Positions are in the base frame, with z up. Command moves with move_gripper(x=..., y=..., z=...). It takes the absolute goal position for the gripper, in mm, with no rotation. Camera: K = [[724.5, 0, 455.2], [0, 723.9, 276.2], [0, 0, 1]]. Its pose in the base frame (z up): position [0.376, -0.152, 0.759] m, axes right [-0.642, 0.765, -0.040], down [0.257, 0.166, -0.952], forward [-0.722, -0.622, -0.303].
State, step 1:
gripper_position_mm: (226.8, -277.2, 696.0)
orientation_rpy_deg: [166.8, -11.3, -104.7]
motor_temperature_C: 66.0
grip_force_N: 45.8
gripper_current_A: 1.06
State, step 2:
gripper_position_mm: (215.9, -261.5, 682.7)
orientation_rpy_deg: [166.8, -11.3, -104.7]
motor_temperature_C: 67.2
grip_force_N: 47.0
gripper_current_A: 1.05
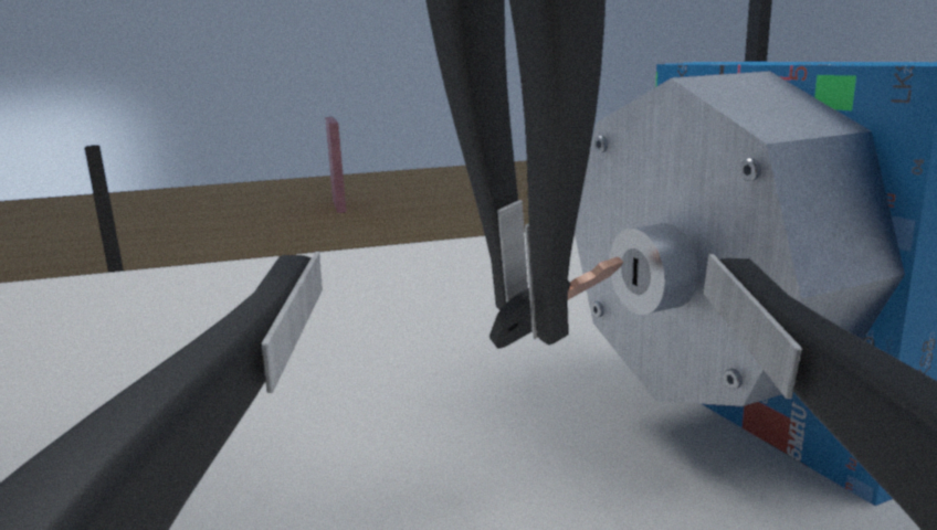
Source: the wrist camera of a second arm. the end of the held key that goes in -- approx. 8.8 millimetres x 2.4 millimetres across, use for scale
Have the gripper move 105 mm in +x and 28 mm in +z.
move_gripper(x=320.9, y=-261.5, z=710.7)
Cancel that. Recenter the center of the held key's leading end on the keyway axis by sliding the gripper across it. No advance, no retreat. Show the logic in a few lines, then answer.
Now at (215.9, -261.5, 682.7)
Move by (0.0, 0.0, -4.2)
x: 215.9 + 0.0 = 215.9
y: -261.5 + 0.0 = -261.5
z: 682.7 - 4.2 = 678.5
Answer: move_gripper(x=215.9, y=-261.5, z=678.5)
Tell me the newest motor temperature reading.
67.2 C
